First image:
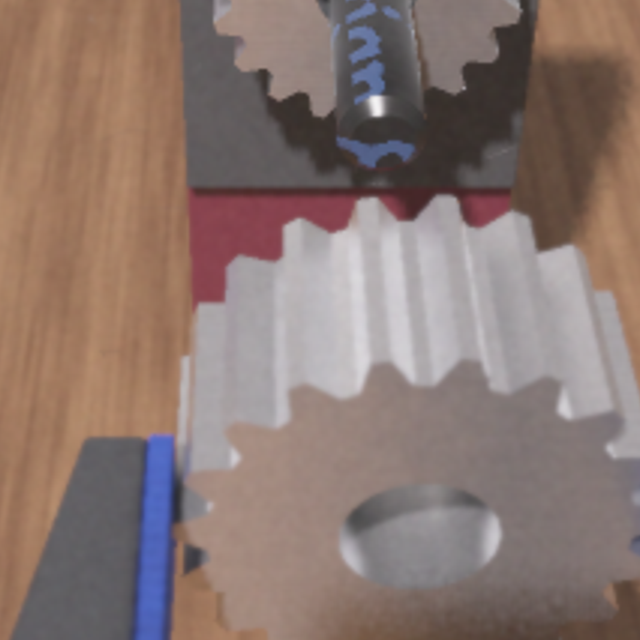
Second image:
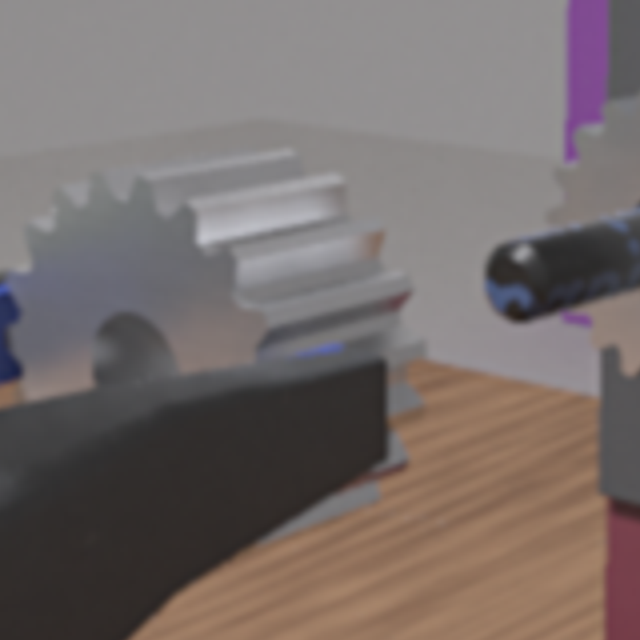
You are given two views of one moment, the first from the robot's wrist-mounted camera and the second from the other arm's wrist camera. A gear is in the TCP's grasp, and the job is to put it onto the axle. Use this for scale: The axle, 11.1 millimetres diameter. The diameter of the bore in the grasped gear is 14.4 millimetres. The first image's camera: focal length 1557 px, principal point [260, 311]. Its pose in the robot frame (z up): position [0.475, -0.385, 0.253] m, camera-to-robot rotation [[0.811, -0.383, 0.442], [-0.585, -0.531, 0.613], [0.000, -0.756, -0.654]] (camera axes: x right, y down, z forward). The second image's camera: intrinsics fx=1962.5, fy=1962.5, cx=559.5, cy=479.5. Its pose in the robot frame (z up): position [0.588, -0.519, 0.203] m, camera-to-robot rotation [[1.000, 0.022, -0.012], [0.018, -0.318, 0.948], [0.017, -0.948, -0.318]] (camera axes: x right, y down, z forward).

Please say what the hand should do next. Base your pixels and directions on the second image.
It's lined up and straight, so guide it straight on.
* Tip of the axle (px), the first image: [383, 141]
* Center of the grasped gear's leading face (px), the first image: [402, 370]
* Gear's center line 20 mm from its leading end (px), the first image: [417, 521]
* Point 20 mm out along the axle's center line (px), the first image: [394, 244]
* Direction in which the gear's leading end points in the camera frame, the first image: [0.00, -0.65, 0.76]
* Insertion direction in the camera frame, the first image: [0.00, -0.65, 0.76]
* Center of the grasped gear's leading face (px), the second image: [282, 339]
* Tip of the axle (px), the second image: [508, 285]
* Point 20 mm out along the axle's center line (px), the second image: [407, 312]
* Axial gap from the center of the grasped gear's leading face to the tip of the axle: 41.2 mm
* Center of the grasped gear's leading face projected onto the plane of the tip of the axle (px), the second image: [504, 279]
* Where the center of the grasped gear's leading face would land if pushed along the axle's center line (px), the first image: [378, 137]
